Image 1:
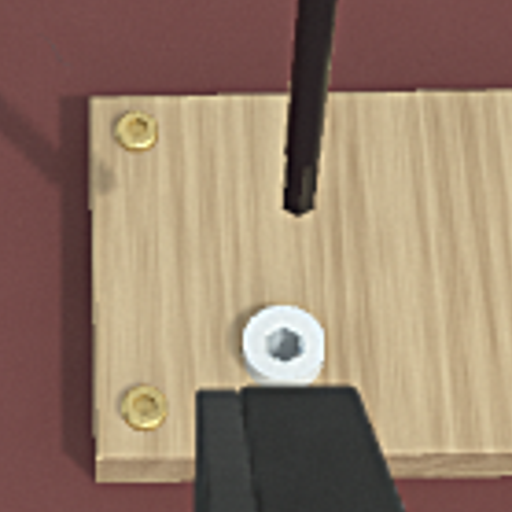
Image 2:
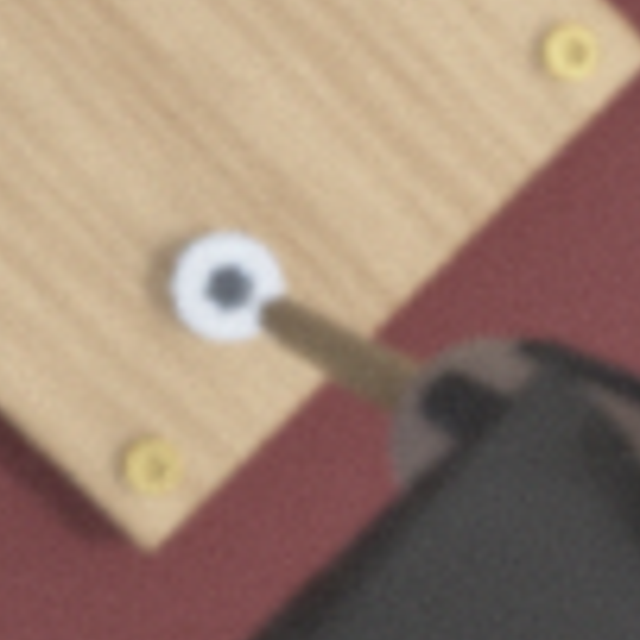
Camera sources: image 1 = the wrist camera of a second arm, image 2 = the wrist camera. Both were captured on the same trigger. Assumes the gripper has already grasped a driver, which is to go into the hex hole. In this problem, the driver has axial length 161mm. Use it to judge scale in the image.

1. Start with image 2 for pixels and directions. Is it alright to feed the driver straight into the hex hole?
Yes. It's lined up and straight, so guide it straight in.
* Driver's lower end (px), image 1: [297, 202]
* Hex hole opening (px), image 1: [283, 342]
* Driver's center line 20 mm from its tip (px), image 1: [308, 97]
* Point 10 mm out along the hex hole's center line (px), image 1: [288, 300]
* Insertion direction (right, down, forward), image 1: [0.02, 0.55, 0.84]
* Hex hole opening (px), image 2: [228, 287]
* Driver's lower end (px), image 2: [277, 316]
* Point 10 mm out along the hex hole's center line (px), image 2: [242, 296]
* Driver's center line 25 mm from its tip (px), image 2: [323, 343]
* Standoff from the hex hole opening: 31.3 mm
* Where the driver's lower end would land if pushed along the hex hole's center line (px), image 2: [227, 287]
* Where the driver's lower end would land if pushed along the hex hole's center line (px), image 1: [283, 342]
